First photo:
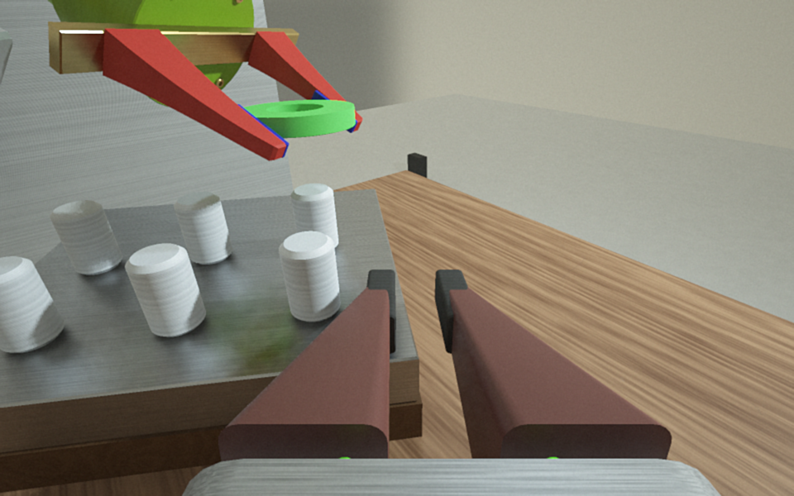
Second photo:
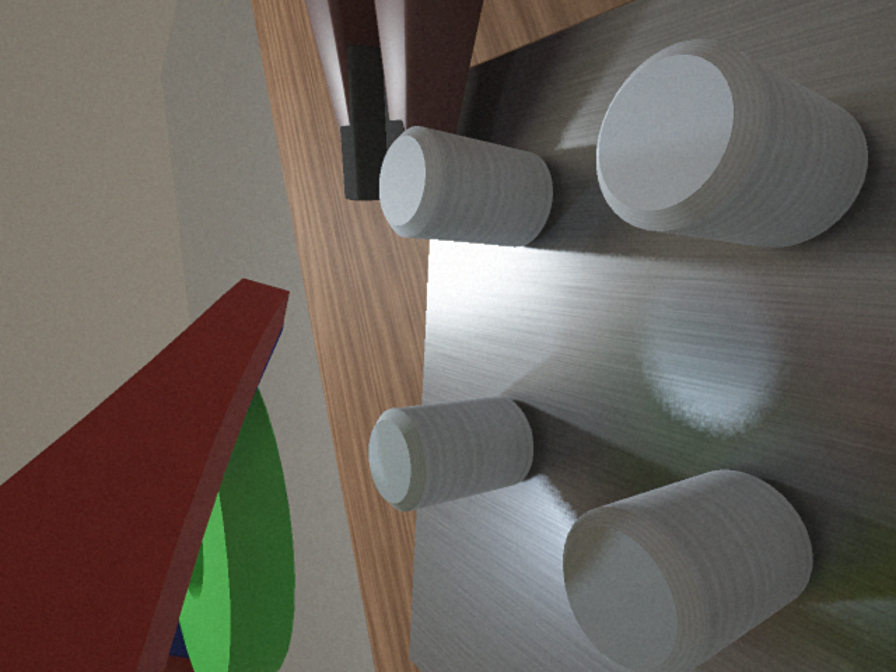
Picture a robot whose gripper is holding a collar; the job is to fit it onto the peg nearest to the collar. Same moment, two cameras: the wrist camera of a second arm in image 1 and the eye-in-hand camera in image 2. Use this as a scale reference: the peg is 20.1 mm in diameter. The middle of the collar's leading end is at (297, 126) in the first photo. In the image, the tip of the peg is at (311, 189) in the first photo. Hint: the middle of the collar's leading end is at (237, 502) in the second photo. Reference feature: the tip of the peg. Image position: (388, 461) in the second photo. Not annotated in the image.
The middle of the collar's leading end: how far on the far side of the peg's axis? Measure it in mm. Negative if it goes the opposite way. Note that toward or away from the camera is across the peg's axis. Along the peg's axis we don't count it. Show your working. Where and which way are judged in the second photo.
The second photo: leading end at (237, 502), peg at (388, 461)
The first photo: leading end at (297, 126), peg at (311, 189)
Let g be the gap along the axis, d the offset away from the second photo's camera, and s the offset downward in the second photo
s ≈ 2.1 mm
In the second photo it looks 24.7 mm out along the axis: 0.87 g + 0.49 d - 0.01 s = 24.7
In the first photo it looks -2.1 mm across the axis (right is positive): 0.95 d - 0.31 s = -2.1
Solving: g = 29.3 mm, d = -1.5 mm
Answer: -1.5
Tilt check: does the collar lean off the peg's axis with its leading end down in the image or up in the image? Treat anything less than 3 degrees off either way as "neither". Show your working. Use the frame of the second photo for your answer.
Leading end at (237, 502)
10 mm back along its center line: (169, 518)
If it were straight, that would be at (169, 515)
The difference has a component of 2.9 px down in the image
At about 6.87 px/mm, that's 2.9 / 6.87 = 0.4 mm
Its rear end leans asin(0.4 / 10) = 2° that way, so its leading end points up in the image
Answer: neither
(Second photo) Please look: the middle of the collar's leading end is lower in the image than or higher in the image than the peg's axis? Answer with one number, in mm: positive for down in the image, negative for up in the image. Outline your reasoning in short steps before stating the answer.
Leading end at (237, 502), peg at (388, 461)
Gap along the axis ≈ 29.2 mm
Pushed straight on, it lands at (394, 471)
Its miss has a component of 11.1 px down in the image
Scale that way ≈ 5.3 px/mm
Offset = 11.1 / 5.3 = 2.1 mm
Answer: 2.1
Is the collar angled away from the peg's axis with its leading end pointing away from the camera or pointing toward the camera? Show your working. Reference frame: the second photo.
If it were straight, the collar would be seen about 75° from end-on
It's seen about 77° from end-on
Its rear end leans 77 - 75 = 2° away from the camera, so its leading end points toward the camera
Answer: Toward
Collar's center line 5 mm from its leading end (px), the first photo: (296, 114)
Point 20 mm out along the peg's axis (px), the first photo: (305, 147)
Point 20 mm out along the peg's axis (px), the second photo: (288, 479)
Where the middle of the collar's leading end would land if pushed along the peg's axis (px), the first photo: (306, 188)
